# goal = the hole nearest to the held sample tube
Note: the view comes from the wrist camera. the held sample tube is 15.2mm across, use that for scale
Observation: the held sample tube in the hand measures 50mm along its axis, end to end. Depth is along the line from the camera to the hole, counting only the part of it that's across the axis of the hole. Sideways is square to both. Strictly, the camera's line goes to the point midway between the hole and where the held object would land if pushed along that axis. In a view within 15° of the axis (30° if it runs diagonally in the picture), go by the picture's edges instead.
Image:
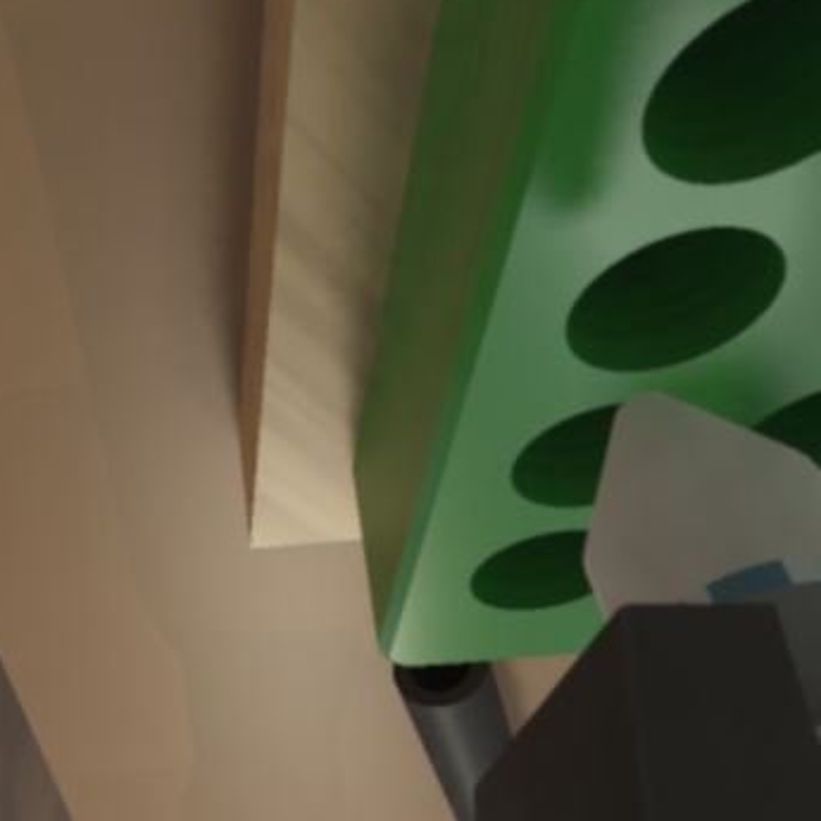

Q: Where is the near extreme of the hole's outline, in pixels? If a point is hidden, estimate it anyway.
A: [656, 240]
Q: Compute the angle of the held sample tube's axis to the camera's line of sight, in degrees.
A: 42°
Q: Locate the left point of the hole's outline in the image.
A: [567, 343]
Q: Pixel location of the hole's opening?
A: [672, 304]
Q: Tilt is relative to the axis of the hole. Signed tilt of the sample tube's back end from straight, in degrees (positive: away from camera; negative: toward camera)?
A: -13°
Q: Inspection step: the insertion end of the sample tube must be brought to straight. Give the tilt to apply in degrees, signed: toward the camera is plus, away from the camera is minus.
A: 13°
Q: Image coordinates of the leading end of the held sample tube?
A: [642, 412]
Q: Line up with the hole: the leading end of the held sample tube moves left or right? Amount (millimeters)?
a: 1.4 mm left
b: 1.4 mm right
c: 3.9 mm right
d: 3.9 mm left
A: c
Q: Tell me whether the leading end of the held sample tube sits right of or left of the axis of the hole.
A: Left
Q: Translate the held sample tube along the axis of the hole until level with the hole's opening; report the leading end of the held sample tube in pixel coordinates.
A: [612, 300]
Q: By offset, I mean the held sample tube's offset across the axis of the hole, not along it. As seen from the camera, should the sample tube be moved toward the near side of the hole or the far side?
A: far
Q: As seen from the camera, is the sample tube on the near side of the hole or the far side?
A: near
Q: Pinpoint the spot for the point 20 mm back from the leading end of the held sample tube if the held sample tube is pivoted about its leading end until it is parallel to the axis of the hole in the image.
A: [703, 641]
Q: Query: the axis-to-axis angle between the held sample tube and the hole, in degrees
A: 15°
